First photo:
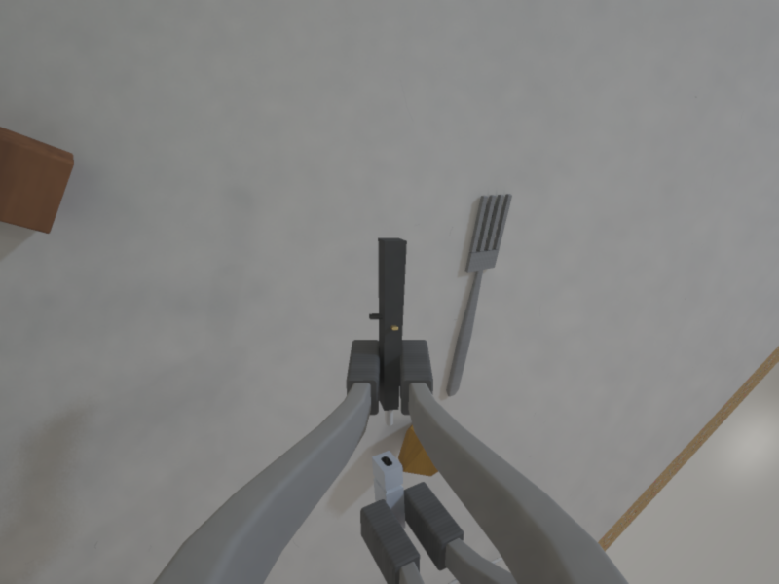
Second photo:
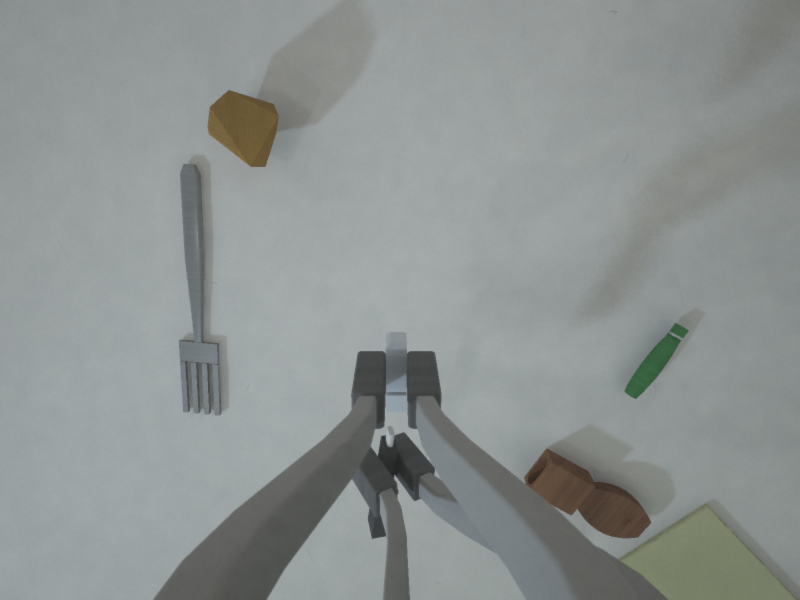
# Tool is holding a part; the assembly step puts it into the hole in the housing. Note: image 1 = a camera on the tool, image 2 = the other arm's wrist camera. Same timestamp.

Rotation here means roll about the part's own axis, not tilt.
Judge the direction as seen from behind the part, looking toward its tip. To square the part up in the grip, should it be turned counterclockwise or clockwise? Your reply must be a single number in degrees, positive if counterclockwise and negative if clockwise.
-14

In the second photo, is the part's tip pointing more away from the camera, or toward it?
Toward

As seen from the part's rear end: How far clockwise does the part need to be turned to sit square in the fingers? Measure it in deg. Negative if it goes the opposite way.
14

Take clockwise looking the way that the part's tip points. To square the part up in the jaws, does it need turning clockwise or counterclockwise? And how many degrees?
14 deg clockwise
